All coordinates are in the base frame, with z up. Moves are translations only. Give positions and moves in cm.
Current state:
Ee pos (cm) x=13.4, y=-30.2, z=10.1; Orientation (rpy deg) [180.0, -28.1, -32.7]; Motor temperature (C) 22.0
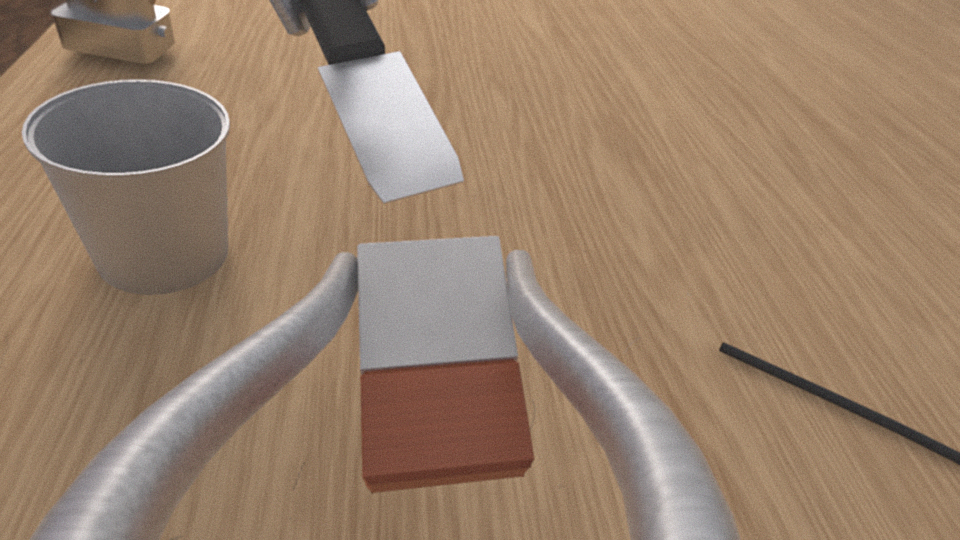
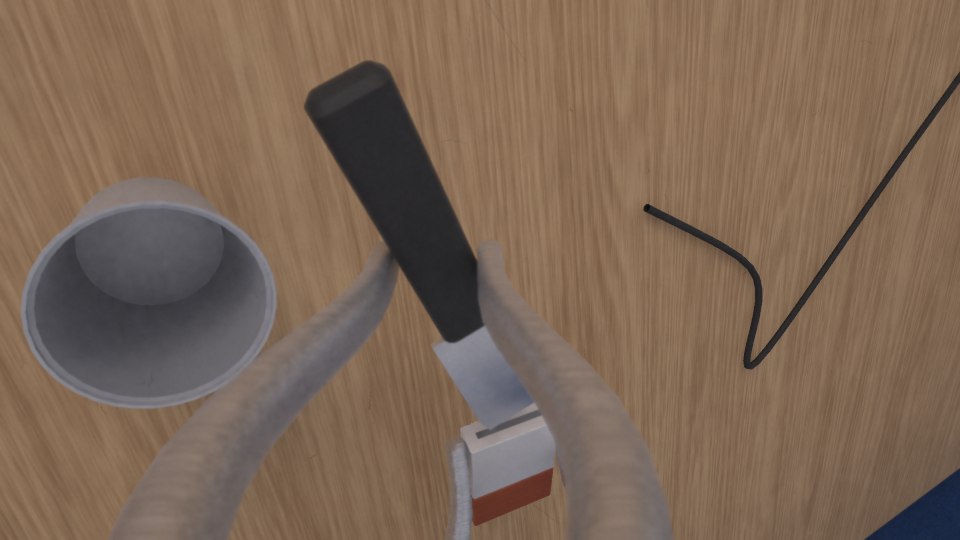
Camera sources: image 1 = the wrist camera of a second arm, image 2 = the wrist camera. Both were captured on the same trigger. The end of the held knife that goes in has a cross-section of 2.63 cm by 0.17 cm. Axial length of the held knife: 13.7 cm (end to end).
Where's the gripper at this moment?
x=13.4, y=-30.2, z=10.1
